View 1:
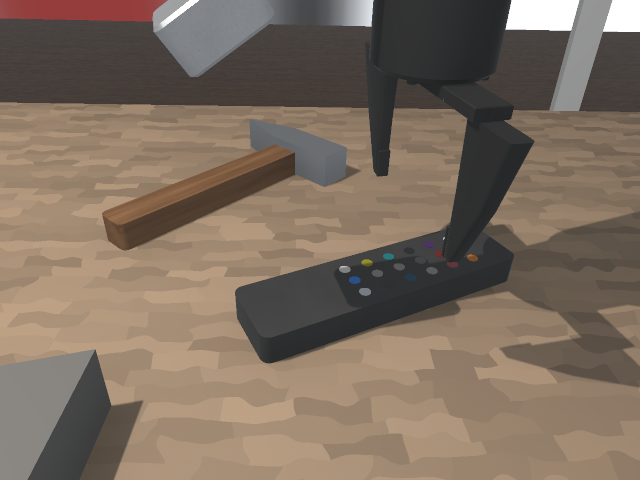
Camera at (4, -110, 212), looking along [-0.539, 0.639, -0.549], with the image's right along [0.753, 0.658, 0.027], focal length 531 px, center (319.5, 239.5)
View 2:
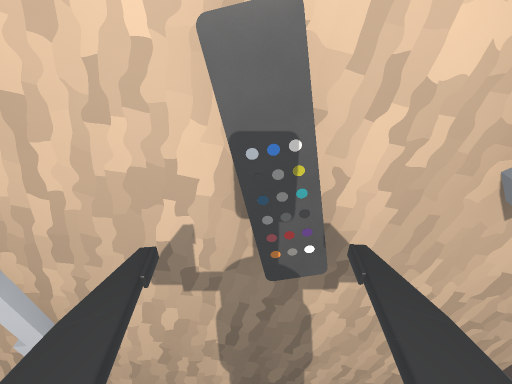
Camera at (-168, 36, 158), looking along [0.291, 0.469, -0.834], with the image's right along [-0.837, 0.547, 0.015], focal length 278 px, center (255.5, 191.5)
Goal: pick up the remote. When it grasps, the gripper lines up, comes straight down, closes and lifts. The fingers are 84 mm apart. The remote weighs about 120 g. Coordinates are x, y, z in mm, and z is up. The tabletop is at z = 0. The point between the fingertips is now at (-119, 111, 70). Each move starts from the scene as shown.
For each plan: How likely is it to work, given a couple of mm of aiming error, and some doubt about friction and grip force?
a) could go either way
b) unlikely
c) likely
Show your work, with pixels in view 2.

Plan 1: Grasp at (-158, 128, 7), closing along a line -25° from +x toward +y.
Open fingertips: (254, 176) and (390, 158)
Their height above the table: 7 mm
Way in: a finger hits the remote at (253, 181).
Answer: b

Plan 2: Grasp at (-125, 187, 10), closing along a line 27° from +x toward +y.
Open fingertips: (284, 282) and (353, 211)
Their height above the table: 10 mm
Way in: clear.
The fingers overlap it by 8 mm from their tips.
They meet a corner or a slope.
That's too steep for friction to hold.
Answer: b

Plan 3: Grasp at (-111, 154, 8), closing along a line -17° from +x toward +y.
Open fingertips: (221, 239) and (336, 213)
Their height above the table: 8 mm
Way in: clear.
The fingers overlap it by 11 mm from their tips.
Width at the pads: 47 mm
Once gripped, the pads press on it about 5° from head-on.
Weight: about 120 g
Center of mass: (277, 172), 44 mm horizontally from the middle of where it's gripped
The pads can hold that.
Answer: c

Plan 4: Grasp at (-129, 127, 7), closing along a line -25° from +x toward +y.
Open fingertips: (216, 196) and (345, 180)
Their height above the table: 7 mm
Way in: clear.
The fingers overlap it by 12 mm from their tips.
Width at the pads: 46 mm
Once gripped, the pads press on it head-on.
Weight: about 120 g
Center of mass: (277, 172), 13 mm horizontally from the middle of where it's gripped
The pads can hold that.
Answer: c

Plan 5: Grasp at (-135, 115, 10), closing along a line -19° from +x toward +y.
Open fingertips: (212, 186) and (347, 156)
Their height above the table: 10 mm
Way in: clear.
The fingers overlap it by 9 mm from their tips.
Width at the pads: 46 mm
Once gripped, the pads press on it head-on.
Weight: about 120 g
Center of mass: (277, 172), 1 mm horizontally from the middle of where it's gripped
The pads can hold that.
Answer: c

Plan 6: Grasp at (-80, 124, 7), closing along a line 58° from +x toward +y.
Open fingertips: (209, 164) and (222, 260)
Their height above the table: 7 mm
Way in: clear.
Between the pads: nothing. They close 13 mm to the side of it.
Answer: b
